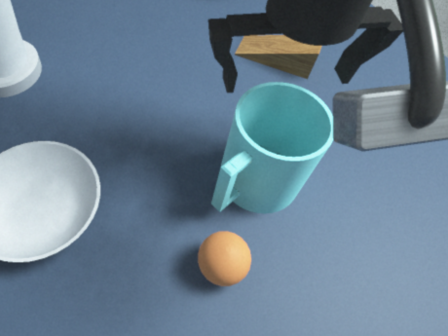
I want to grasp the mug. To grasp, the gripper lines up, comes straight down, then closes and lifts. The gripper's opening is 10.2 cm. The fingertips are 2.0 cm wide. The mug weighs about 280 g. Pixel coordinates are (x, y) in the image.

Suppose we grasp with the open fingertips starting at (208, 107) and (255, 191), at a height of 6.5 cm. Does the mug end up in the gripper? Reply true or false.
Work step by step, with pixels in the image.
Way in: clear.
The fingers overlap it by 3.9 cm from their tips.
Width at the pads: 4.6 cm
Once gripped, the pads press on it head-on.
Weight: about 280 g
Center of mass: (264, 158), 3.3 cm horizontally from the middle of where it's gripped
The pads can hold that.
Answer: true
